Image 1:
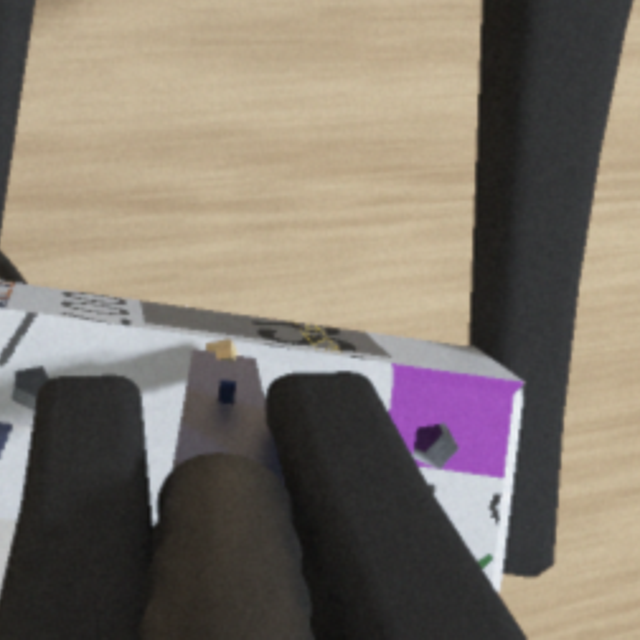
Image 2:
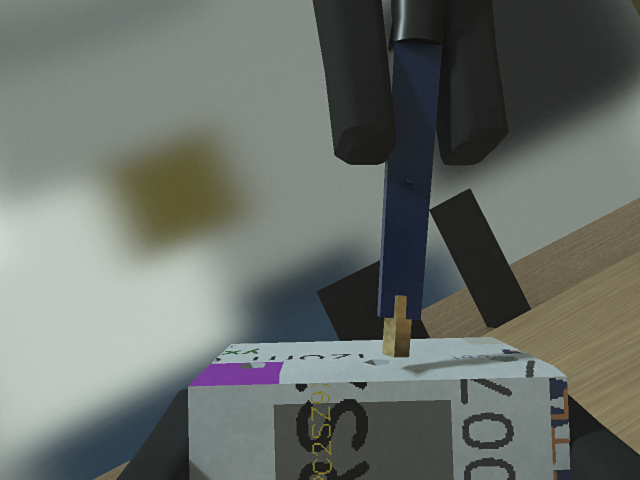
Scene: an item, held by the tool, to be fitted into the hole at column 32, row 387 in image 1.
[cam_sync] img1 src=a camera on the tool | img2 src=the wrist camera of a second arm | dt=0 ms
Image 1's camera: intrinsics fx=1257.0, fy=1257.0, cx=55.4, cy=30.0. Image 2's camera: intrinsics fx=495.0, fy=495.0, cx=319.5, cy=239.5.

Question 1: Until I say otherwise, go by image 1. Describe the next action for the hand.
Swing the item's rear end 6° to the right, pivoting on its tip. Move the item 17 mm to the left and 3 mm toward the bottom of the picture. Then push it straight in.
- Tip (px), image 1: (222, 357)
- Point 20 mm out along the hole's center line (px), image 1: (18, 453)
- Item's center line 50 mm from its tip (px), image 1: (225, 571)
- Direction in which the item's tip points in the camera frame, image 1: [0.13, 0.05, 0.99]
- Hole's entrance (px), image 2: (504, 358)
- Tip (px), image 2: (396, 355)
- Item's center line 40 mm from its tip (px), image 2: (415, 57)
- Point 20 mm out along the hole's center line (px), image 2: (498, 219)
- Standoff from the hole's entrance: 2 mm
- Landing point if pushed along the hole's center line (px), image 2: (396, 370)
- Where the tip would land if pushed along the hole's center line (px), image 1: (219, 352)
